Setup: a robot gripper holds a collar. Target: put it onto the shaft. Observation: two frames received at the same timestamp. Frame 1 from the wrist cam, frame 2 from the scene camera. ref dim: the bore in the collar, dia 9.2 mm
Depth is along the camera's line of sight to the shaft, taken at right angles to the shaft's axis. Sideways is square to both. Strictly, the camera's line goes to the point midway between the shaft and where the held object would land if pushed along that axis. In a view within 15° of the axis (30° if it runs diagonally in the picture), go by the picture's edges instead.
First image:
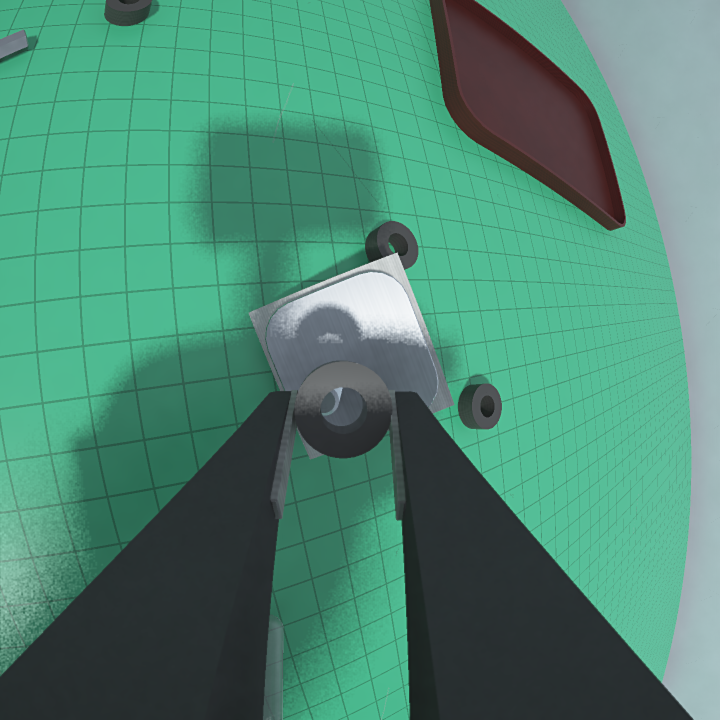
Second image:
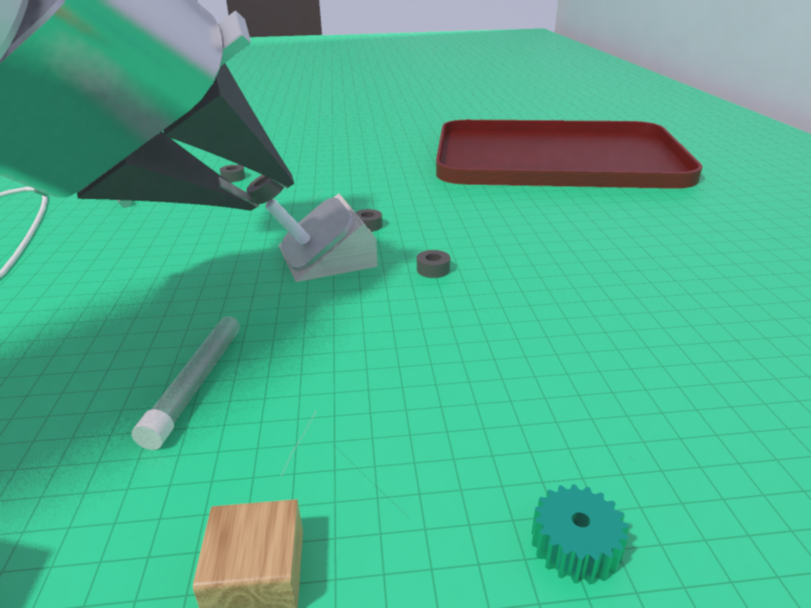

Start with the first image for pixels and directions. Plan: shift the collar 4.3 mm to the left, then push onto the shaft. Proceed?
Not yet. Swing the collar's back end 6° to the left and 5° toward the bottom of the picture, pivoting on its leading end. Then make that move, and slide it straight on.
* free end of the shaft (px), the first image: [323, 401]
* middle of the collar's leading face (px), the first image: [341, 405]
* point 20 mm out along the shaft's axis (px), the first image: [313, 425]
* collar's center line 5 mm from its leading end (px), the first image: [342, 408]
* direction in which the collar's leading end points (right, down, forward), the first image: [-0.10, -0.03, 0.99]
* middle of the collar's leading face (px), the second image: [270, 193]
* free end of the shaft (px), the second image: [269, 202]
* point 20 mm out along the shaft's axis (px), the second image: [243, 176]
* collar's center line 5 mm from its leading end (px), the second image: [264, 186]
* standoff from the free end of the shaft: 4.1 mm
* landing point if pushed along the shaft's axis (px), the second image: [275, 198]
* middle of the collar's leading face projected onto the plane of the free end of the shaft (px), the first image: [342, 400]
